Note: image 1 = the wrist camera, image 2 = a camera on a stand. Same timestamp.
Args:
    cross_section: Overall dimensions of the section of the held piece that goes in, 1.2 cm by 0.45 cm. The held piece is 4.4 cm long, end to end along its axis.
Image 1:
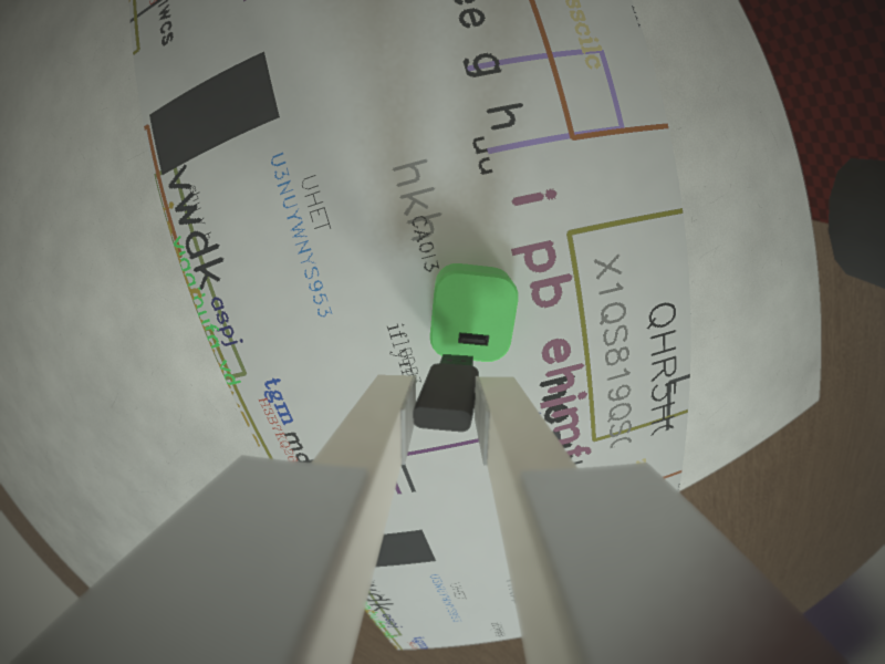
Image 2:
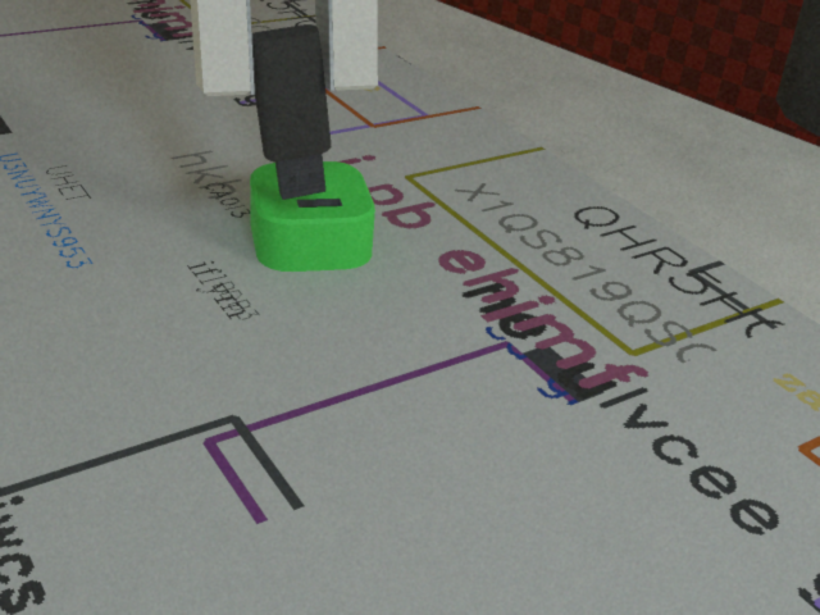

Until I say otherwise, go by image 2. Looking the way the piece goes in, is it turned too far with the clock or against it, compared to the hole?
Against it
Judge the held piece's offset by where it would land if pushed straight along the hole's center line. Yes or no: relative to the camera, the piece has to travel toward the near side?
No
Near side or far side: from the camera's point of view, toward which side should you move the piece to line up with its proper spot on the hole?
Far side
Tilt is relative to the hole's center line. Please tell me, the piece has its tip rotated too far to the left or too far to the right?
Too far to the right.
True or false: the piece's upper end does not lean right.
true
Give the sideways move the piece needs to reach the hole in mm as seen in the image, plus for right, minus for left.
+4.6 mm
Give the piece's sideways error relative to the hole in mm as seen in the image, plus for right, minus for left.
-4.6 mm
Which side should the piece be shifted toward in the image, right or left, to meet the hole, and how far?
Right, 4.6 mm
